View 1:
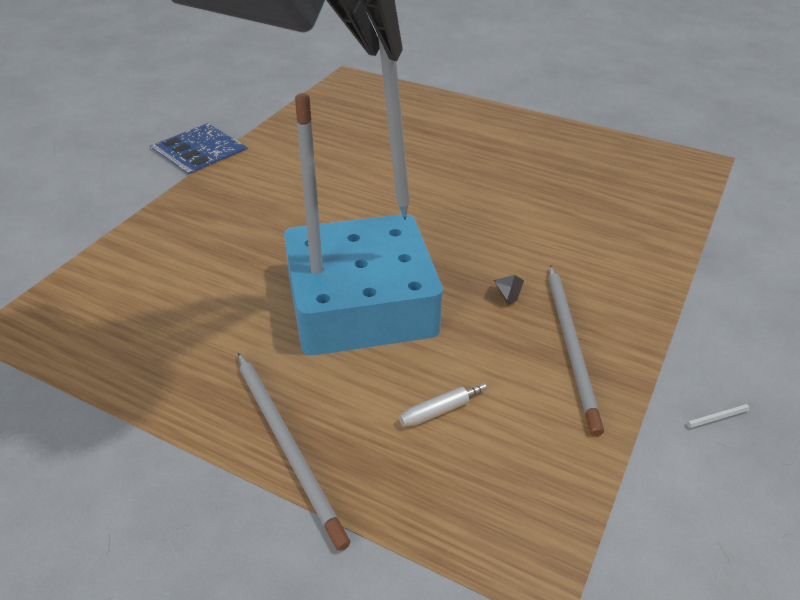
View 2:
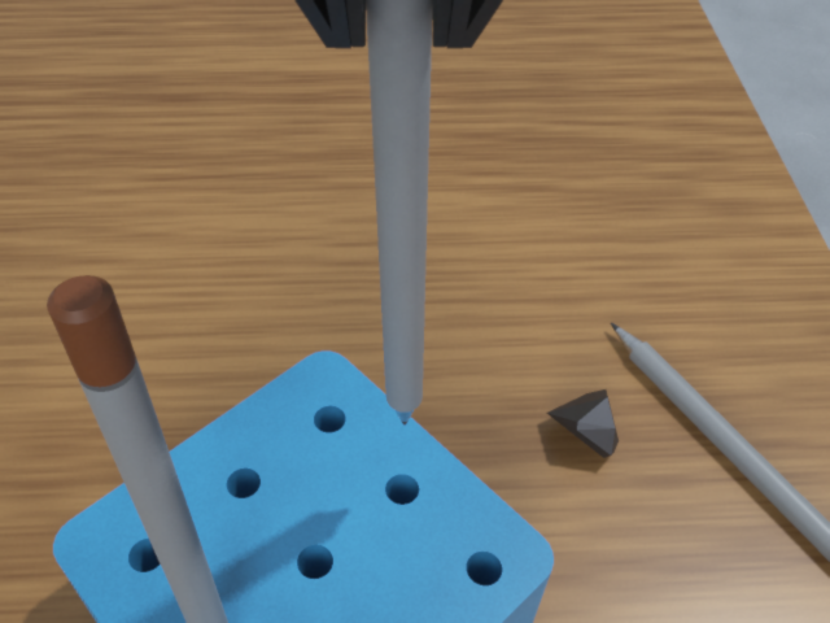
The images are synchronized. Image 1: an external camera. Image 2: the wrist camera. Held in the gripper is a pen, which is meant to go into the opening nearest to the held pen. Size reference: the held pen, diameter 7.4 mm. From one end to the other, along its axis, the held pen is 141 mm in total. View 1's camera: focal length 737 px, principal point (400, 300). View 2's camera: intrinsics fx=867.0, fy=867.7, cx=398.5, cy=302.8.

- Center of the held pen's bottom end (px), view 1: (405, 219)
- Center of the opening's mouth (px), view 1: (404, 258)
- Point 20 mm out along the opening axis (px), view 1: (405, 231)
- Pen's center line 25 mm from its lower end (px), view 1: (401, 185)
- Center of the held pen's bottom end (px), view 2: (404, 423)
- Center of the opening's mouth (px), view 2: (402, 489)
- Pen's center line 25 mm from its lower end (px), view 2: (403, 366)
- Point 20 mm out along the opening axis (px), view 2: (404, 444)
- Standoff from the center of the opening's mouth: 28 mm
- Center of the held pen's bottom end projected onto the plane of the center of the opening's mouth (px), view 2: (401, 489)
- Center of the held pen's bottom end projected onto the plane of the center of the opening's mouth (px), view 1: (404, 258)

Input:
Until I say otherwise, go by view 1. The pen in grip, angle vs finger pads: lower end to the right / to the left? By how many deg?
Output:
1° right

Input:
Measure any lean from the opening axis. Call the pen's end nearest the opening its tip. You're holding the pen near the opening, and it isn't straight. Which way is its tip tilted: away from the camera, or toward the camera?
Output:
away

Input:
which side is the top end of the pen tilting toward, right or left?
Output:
left

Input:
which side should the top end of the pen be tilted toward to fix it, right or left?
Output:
right

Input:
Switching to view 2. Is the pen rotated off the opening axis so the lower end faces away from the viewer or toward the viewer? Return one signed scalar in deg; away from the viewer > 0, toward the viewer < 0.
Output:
8
